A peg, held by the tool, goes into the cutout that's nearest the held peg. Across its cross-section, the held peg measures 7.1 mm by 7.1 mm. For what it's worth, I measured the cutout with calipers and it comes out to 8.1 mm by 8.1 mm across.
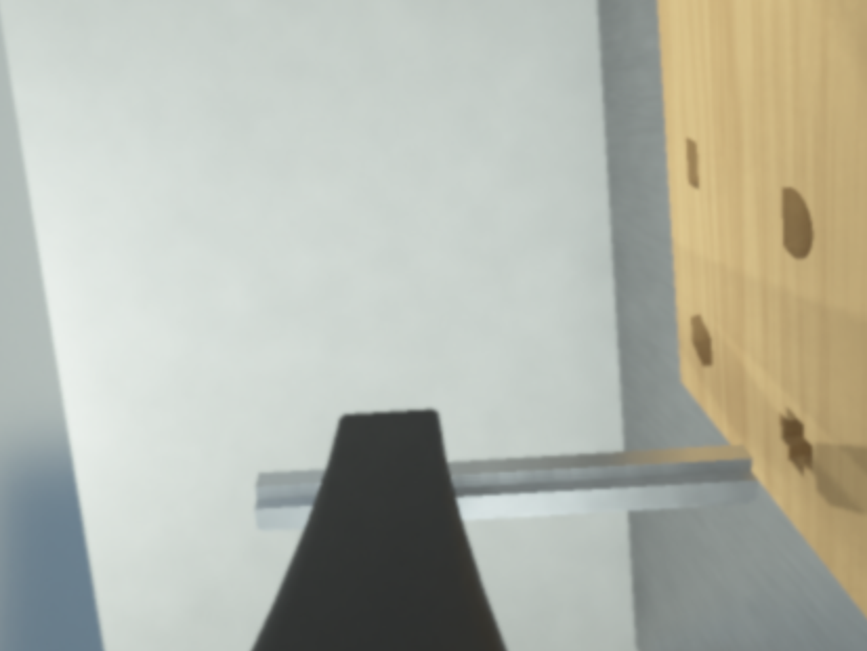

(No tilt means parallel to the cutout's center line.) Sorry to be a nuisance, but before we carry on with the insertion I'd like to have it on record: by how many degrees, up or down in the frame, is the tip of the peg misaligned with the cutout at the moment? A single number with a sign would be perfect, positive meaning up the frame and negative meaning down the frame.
-6.5°

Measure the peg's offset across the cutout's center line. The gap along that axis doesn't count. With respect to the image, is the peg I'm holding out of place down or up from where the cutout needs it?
down

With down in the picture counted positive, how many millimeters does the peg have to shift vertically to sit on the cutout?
-3 mm

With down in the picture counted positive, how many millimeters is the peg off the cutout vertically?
3 mm
